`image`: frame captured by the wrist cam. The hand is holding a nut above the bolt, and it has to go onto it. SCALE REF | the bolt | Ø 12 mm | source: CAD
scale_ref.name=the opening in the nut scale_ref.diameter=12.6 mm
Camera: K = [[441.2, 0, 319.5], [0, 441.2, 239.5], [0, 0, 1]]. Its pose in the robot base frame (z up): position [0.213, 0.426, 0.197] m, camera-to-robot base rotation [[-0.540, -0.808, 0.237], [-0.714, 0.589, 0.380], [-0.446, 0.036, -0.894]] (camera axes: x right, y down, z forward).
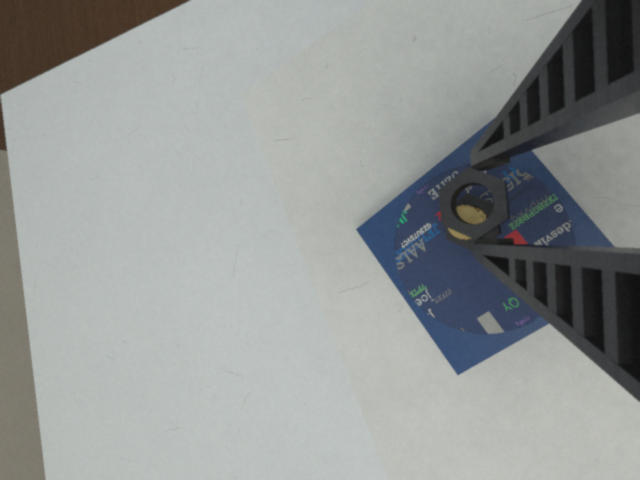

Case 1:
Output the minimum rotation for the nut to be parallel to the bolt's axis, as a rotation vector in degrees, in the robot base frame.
[0, 0, 0]

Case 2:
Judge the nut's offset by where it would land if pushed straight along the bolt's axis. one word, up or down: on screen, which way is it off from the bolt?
up

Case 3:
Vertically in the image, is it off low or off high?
High

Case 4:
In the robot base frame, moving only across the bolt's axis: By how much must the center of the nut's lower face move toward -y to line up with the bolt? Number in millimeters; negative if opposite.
-7.4

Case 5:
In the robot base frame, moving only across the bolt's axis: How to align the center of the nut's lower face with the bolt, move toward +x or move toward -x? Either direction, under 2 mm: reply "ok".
ok

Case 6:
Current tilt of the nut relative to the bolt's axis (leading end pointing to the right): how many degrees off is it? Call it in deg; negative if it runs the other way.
0.0

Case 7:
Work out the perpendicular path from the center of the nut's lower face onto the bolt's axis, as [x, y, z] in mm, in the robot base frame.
[-1.5, 7.4, 0.0]

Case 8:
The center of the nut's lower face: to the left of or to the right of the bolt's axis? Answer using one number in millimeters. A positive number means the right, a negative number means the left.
5.0

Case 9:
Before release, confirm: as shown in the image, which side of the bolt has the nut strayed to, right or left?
Right

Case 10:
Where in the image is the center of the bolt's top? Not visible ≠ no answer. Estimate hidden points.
x=463, y=222

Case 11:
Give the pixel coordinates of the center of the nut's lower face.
x=476, y=204

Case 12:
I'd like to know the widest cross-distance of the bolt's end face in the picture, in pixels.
35

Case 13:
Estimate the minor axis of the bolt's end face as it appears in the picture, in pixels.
33

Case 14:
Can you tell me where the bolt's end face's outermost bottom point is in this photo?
x=463, y=238

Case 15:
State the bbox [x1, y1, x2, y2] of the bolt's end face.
[446, 205, 481, 238]

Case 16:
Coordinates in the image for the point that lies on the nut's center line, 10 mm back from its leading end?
x=472, y=203

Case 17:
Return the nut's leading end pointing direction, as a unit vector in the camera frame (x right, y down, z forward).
[0.45, -0.04, 0.89]

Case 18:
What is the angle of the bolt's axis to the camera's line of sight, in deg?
8.4

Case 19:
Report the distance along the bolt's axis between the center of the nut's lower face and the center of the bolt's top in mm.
Hard to tell from nearly end-on: probably 4 to 21 mm. A side view would settle it.

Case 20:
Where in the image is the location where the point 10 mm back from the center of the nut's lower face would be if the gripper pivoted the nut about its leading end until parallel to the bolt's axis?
x=472, y=203

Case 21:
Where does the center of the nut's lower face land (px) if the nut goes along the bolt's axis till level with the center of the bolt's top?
x=479, y=205
